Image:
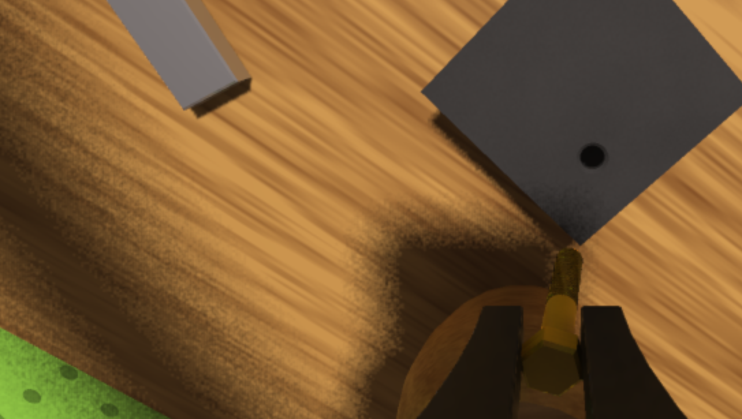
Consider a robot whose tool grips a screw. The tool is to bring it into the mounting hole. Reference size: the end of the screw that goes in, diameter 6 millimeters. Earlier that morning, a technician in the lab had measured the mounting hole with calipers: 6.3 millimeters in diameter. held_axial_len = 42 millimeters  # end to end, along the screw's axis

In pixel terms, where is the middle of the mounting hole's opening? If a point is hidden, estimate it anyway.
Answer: (592, 158)
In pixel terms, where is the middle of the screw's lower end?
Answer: (569, 259)
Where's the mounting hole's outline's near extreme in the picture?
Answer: (591, 146)
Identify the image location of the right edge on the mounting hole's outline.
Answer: (604, 156)
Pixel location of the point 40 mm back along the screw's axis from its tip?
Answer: (551, 365)
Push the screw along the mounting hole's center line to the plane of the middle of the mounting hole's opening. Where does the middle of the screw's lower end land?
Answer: (566, 212)
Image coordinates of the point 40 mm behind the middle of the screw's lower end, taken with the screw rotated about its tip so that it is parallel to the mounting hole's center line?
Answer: (575, 366)
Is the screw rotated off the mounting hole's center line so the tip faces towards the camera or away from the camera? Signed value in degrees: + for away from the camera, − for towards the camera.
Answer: 0.9
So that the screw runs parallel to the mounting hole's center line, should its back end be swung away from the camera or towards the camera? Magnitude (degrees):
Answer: away, 0.9°
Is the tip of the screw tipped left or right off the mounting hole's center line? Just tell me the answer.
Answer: right
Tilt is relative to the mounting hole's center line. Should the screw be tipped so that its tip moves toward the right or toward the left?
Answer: Its tip should move toward the left.
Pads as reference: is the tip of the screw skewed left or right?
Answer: right
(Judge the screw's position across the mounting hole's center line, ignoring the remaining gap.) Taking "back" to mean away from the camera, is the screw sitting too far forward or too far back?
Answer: too far back
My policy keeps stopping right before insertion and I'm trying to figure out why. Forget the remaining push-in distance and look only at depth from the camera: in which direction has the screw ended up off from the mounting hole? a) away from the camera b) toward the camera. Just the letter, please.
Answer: a
